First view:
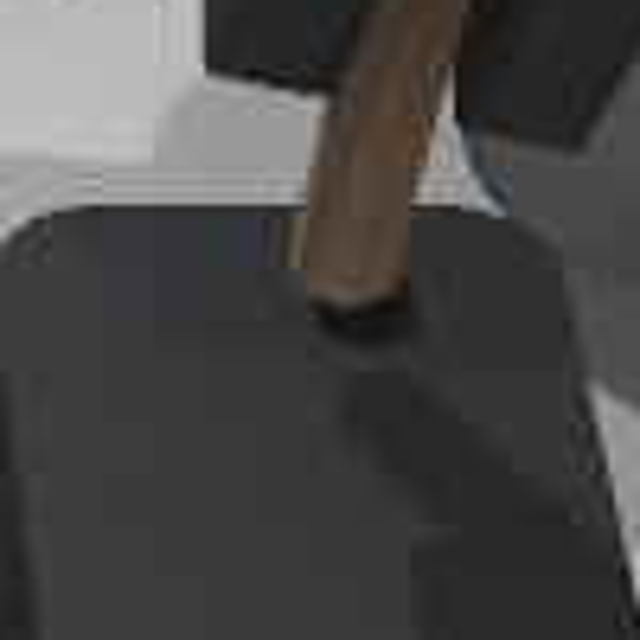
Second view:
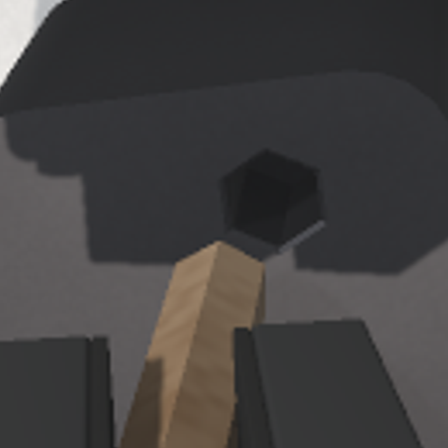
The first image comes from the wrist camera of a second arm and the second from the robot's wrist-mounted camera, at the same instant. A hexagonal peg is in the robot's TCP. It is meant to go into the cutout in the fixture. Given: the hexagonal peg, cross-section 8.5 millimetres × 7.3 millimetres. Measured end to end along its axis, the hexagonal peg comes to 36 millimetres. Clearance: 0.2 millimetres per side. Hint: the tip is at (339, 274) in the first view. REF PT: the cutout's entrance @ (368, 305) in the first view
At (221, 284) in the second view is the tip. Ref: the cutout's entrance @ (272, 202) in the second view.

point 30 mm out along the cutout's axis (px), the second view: (236, 365)
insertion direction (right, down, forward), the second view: [0.23, -0.47, 0.85]
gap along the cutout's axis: 7.1 mm
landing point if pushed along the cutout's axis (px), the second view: (230, 249)
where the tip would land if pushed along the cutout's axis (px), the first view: (322, 343)
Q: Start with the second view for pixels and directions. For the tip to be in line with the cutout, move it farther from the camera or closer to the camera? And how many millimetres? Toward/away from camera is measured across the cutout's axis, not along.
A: 5.1 mm closer
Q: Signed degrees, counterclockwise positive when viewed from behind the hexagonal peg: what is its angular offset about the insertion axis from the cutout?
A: -6.1
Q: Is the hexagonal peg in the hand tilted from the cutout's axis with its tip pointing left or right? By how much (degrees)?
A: 0.0°
